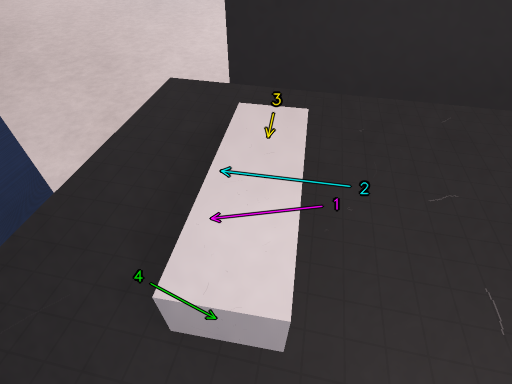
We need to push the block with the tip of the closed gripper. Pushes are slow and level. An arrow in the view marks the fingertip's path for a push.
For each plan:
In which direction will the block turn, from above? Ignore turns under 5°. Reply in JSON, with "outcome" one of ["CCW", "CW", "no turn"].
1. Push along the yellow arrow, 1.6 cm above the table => {"outcome": "no turn"}
